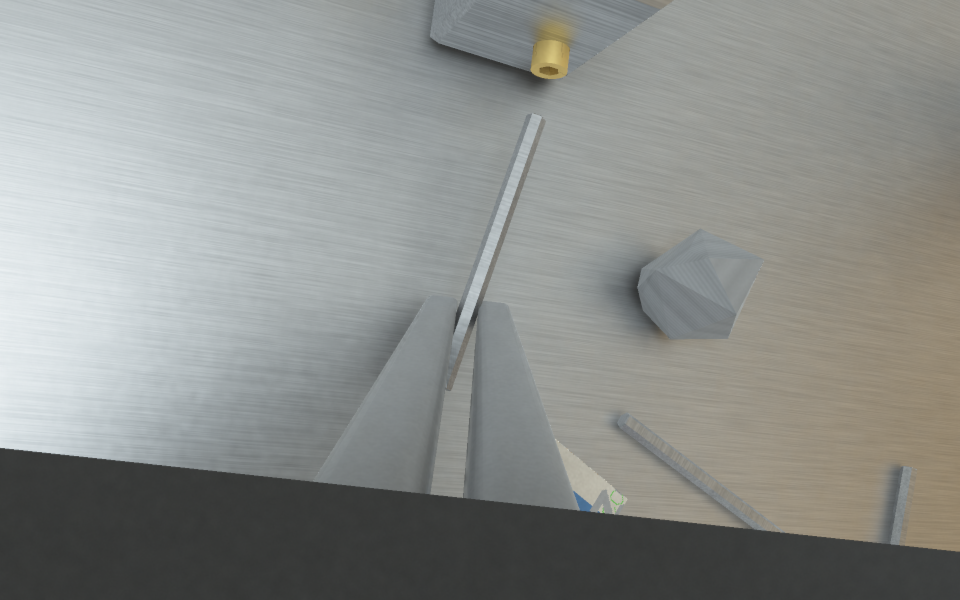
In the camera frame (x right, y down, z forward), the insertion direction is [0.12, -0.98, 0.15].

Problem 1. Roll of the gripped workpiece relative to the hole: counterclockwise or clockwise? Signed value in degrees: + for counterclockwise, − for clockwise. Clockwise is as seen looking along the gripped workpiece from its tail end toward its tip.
22
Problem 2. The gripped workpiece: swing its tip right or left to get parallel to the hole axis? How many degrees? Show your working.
Tip at (536, 116)
50 mm back along its center line: (455, 345)
If it were straight, that would be at (507, 358)
The difference has a component of 53.3 px left
At about 5.08 px/mm, that's 53.3 / 5.08 = 10.5 mm
Its tail end leans asin(10.5 / 50) = 12° that way, so its tip points right
Answer: Left, 12°
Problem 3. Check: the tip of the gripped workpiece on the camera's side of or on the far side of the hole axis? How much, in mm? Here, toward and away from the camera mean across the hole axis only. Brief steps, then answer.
Tip at (536, 116), hole at (548, 71)
Gap along the axis ≈ 11.8 mm
Pushed straight in, it lands at (543, 63)
Its miss has a component of 7.3 px towards the camera
Scale that way ≈ 2.09 px/mm
Offset = 7.3 / 2.09 = 3.5 mm
Answer: Camera's side, 3.5 mm
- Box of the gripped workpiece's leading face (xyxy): [527, 112, 545, 121]
